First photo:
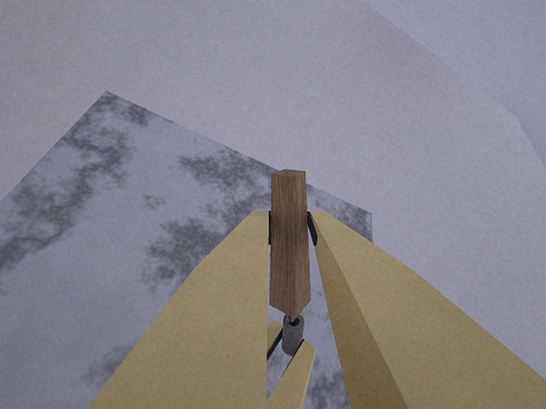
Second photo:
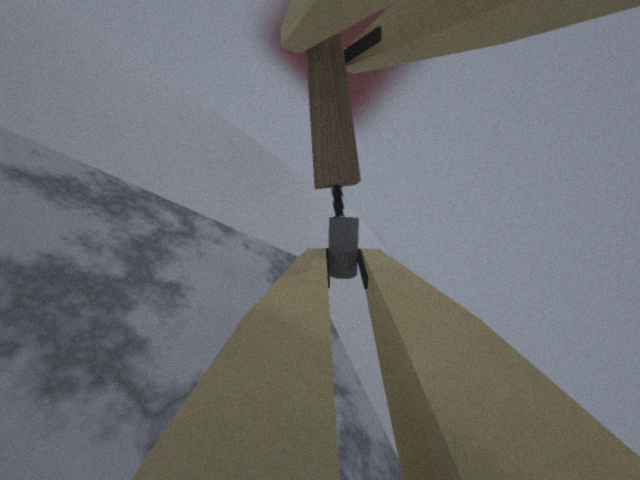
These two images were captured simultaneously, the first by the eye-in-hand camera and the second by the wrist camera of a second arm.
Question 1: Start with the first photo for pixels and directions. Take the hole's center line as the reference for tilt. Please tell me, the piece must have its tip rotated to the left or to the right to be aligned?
To the left.
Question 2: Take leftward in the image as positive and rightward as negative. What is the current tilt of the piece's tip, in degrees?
-4°
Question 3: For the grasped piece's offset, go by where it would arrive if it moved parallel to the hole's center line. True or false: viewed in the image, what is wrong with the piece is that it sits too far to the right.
False
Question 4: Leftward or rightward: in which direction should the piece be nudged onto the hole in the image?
Rightward
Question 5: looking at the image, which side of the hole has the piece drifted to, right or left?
left
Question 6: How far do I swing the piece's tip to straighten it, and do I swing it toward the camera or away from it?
6°, away from the camera
